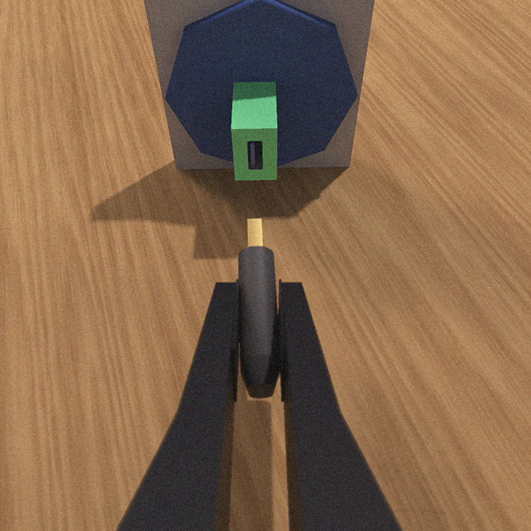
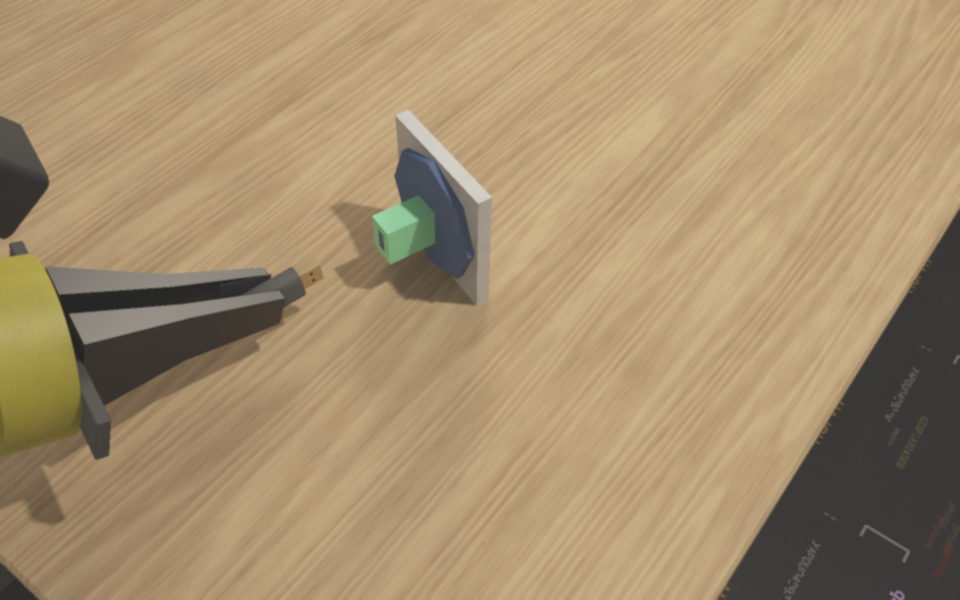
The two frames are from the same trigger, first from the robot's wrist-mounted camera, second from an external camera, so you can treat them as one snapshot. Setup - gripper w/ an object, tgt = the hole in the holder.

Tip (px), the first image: [254, 230]
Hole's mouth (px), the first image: [255, 155]
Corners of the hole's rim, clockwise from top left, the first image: [246, 141], [262, 140], [262, 169], [248, 169]
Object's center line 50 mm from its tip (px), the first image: [261, 386]
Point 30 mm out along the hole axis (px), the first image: [254, 217]
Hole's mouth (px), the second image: [381, 240]
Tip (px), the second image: [319, 268]
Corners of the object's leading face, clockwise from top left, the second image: [315, 258], [319, 264], [324, 278], [319, 272]
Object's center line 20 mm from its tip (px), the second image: [285, 288]
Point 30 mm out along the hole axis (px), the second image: [330, 264]
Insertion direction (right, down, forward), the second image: [0.83, -0.43, 0.36]
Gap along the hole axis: 35.8 mm
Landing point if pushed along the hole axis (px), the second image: [381, 240]
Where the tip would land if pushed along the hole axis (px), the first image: [255, 154]
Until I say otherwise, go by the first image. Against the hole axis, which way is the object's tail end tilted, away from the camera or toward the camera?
Away
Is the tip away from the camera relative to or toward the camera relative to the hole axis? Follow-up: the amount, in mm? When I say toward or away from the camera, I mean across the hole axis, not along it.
Toward, 0.3 mm
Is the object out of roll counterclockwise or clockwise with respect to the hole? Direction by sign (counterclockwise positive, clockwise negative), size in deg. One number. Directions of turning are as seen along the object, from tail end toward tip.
-1
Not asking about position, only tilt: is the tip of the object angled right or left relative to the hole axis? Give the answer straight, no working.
Left
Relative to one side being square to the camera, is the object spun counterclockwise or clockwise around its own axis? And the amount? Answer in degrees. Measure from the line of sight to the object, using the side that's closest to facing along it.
Clockwise, 1°
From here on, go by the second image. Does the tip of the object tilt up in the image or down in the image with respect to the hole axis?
Up
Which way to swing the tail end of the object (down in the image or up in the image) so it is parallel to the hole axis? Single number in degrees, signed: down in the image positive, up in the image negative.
-5
